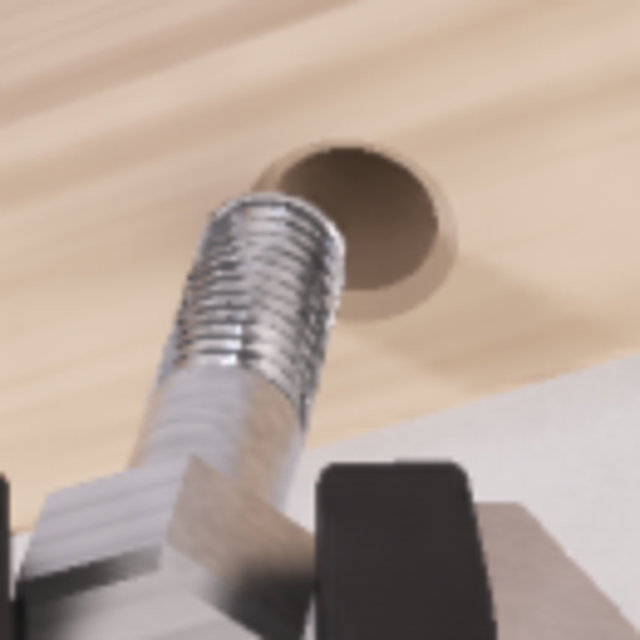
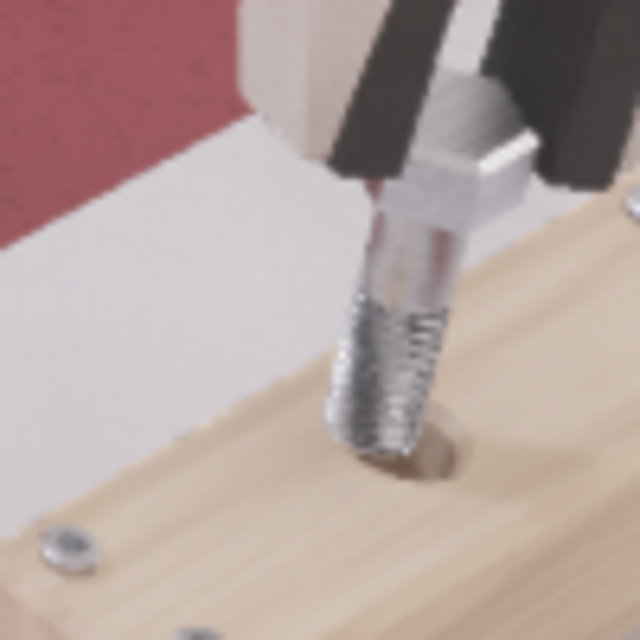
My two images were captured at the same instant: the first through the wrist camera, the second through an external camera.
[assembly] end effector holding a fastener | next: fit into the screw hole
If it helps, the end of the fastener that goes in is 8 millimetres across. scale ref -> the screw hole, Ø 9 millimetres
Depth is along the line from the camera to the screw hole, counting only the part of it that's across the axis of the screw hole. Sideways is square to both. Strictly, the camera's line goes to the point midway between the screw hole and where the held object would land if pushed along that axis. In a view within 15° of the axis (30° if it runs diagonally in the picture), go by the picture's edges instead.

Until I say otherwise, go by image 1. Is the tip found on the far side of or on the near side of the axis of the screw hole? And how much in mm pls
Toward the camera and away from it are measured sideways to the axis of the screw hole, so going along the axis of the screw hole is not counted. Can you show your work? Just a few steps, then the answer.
Image 1: tip at (274, 251), screw hole at (350, 232)
Image 2: tip at (370, 427), screw hole at (405, 435)
Let g be the gap along the axis, d the offset away from image 1's camera, and s the offset to the right in image 1
s ≈ -3.6 mm
In image 1 it looks 1.8 mm out along the axis: 0.56 g + 0.83 d + 0.02 s = 1.8
In image 2 it looks -0.2 mm out along the axis: 0.78 g - 0.57 d + 0.27 s = -0.2
Solving: g = 1.8 mm, d = 1.1 mm
Answer: 1.1 mm to the far side

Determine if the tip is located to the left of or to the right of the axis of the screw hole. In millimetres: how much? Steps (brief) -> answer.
Tip at (274, 251), screw hole at (350, 232)
Gap along the axis ≈ 1.7 mm
Pushed straight in, it lands at (279, 233)
Its miss has a component of 68.9 px left
Scale that way ≈ 18.95 px/mm
Offset = 68.9 / 18.95 = 3.6 mm
Answer: 3.6 mm left
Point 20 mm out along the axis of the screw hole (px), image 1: (300, 466)
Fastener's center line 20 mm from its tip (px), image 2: (417, 240)
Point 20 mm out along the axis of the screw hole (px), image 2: (457, 248)
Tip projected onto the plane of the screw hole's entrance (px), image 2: (366, 443)

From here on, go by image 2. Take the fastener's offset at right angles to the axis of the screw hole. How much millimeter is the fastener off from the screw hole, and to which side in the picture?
2.8 mm to the left

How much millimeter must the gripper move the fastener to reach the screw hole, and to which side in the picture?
2.8 mm to the right

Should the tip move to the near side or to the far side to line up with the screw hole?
Far side

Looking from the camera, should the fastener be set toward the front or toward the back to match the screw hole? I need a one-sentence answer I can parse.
It should be set toward the back.

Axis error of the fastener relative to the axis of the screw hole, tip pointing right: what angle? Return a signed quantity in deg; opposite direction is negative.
1
